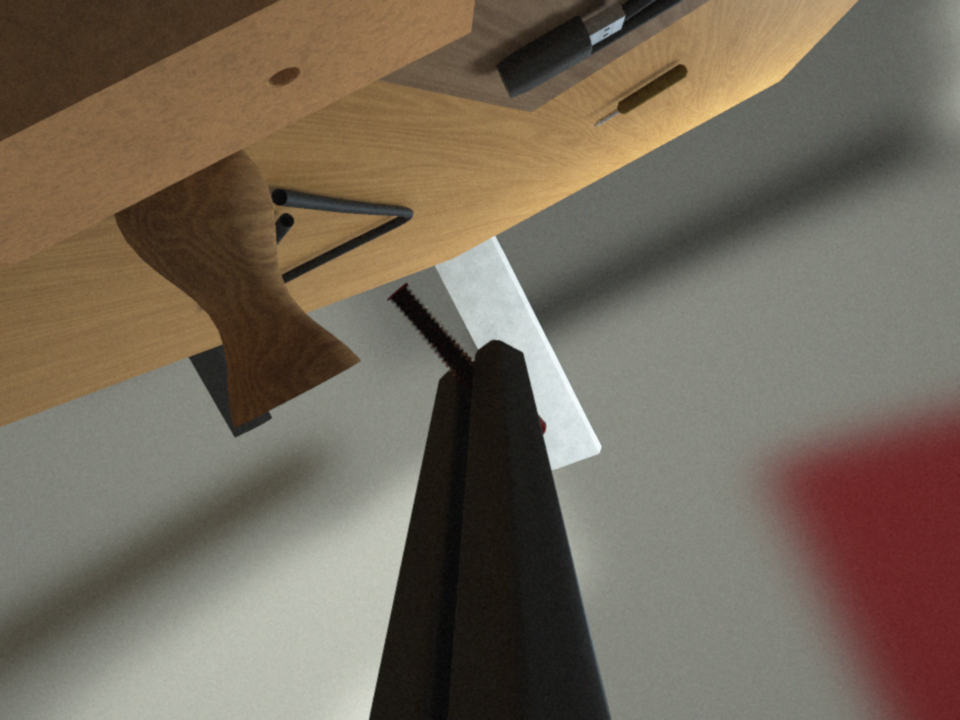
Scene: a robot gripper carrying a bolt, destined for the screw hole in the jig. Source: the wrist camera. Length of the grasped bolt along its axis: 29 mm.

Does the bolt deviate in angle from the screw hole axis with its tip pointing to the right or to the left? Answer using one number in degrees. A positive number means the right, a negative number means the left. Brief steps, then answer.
Tip at (396, 290)
10 mm back along its center line: (442, 343)
If it were straight, that would be at (429, 353)
The difference has a component of 16.2 px to the right
At about 6.96 px/mm, that's 16.2 / 6.96 = 2.3 mm
Its rear end leans asin(2.3 / 10) = 13° that way, so its tip points to the left
Answer: -13

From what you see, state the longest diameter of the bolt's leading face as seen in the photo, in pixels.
27

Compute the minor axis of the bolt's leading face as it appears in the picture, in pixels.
1

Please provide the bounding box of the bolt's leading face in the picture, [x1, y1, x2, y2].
[386, 281, 406, 299]

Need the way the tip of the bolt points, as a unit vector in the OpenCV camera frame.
[-0.65, -0.75, -0.13]

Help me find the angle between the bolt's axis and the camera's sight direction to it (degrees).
88

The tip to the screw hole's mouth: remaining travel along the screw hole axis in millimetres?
32.5 mm

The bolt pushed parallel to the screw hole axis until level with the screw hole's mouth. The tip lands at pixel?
(284, 77)

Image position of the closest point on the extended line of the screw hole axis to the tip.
(396, 290)
